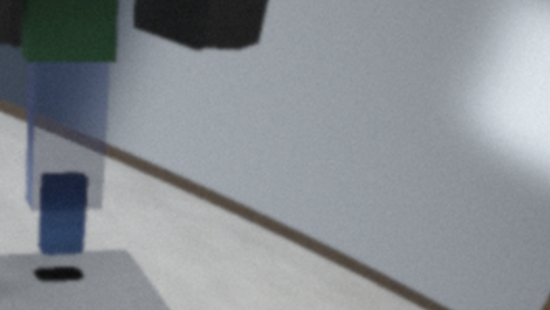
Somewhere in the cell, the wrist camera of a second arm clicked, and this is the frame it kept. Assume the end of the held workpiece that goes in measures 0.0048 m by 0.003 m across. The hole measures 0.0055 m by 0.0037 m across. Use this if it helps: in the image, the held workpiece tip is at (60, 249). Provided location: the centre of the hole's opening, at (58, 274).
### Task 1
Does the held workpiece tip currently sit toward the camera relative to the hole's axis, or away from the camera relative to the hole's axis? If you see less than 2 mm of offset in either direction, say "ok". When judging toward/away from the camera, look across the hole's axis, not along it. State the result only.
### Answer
ok

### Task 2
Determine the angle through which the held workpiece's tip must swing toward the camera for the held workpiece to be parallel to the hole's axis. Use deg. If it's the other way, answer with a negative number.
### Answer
0

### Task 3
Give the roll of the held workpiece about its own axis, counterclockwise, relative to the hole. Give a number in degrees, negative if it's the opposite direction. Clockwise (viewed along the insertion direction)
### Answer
0

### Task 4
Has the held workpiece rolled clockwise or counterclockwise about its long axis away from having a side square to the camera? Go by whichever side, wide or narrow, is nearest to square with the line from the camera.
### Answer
counterclockwise

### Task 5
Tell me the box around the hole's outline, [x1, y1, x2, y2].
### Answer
[33, 266, 84, 282]

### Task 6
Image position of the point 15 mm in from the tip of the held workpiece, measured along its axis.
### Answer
(66, 112)

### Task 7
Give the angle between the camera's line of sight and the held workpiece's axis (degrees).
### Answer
66

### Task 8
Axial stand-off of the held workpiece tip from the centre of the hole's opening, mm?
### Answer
3.0 mm

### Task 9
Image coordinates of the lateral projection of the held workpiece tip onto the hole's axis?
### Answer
(60, 248)

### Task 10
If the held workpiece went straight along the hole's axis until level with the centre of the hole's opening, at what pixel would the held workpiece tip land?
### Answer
(59, 274)
